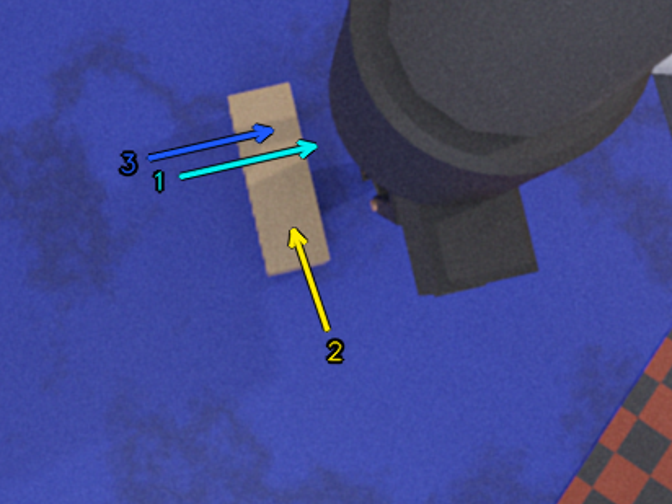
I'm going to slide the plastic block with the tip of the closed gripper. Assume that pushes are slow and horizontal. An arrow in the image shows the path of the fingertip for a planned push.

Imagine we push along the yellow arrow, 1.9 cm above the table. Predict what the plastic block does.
It slides along with almost no turn.
